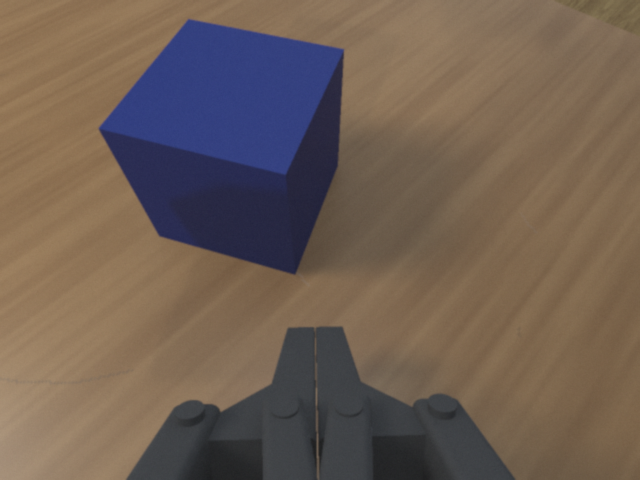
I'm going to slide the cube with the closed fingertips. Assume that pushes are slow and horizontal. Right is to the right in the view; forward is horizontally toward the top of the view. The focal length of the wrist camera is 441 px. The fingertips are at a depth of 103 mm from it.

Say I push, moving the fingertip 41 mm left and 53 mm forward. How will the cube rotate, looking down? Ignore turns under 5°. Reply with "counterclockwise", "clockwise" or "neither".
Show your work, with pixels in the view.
The push goes from [315, 358] to [178, 183].
In the view, it goes mostly up.
The center of mass is at [243, 151]. Projected to the push's height, it's at [247, 170].
The push's line passes left of the center of mass.
Pushing up, left of the center of mass, turns it clockwise.
Answer: clockwise
